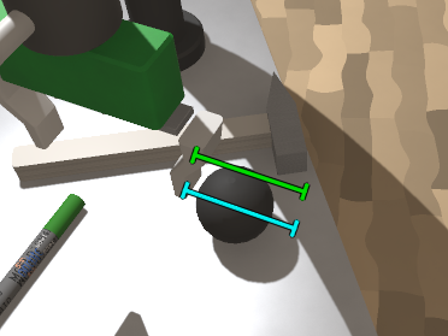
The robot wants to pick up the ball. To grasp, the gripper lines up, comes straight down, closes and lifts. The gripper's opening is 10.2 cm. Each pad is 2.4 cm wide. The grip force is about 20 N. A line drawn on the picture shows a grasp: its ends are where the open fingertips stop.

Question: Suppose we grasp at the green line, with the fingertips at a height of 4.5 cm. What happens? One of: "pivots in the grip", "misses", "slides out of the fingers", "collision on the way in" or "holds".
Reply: slides out of the fingers
